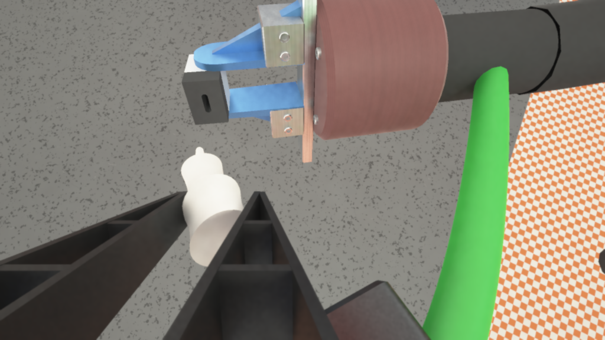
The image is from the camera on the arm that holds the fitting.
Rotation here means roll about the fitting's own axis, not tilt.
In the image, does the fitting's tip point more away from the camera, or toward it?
away

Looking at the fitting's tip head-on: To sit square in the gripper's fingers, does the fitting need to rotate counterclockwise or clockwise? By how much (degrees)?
clockwise, 18 degrees

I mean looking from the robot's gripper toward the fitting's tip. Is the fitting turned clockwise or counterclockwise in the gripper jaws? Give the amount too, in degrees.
clockwise, 18 degrees
